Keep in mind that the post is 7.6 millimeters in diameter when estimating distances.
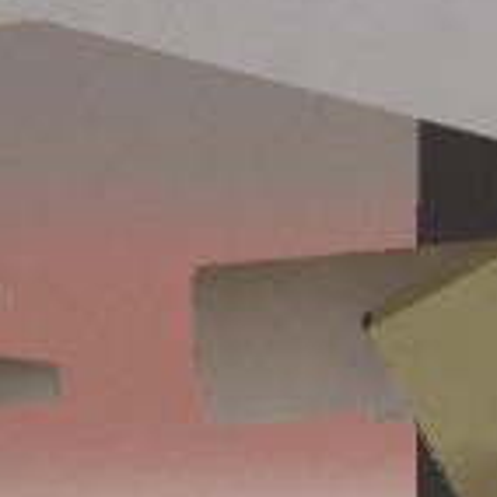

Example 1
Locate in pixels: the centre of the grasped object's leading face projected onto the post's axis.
(201, 383)
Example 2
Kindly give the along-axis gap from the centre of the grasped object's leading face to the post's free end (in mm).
9.2 mm
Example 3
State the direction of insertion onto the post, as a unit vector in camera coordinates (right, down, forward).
[-0.99, -0.02, -0.13]
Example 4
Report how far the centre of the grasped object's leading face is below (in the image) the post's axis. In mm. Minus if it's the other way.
-2.4
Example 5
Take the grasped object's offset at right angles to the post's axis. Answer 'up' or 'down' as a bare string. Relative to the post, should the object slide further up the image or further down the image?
down
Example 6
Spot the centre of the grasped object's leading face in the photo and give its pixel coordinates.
(202, 347)
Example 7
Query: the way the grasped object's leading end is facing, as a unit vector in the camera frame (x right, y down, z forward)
[-0.99, 0.10, -0.13]
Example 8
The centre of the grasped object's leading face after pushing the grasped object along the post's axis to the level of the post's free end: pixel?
(58, 344)
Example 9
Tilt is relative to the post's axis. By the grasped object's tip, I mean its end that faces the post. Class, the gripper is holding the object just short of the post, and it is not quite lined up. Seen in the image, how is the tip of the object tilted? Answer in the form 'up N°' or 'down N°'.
down 7°
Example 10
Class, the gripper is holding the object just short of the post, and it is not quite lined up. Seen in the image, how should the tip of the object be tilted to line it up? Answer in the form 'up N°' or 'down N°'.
up 7°
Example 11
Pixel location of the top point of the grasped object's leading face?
(193, 266)
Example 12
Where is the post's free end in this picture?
(58, 381)
